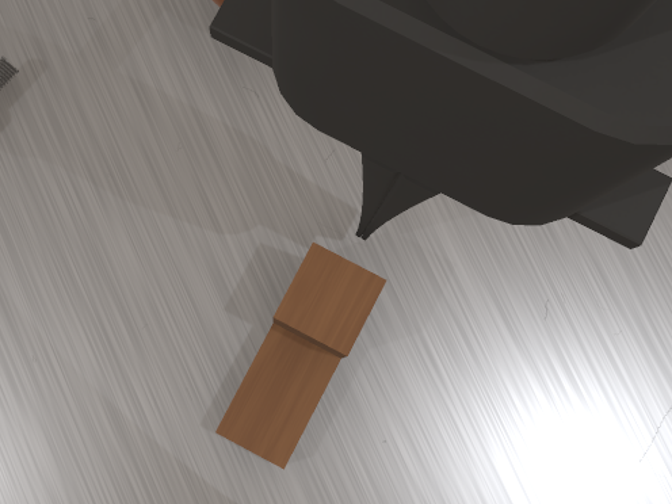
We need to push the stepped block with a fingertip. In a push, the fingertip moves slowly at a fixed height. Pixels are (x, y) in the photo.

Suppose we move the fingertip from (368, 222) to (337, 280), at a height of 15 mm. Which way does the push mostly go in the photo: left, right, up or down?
down

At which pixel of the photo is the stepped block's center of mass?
(308, 337)

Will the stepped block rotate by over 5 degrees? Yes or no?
No
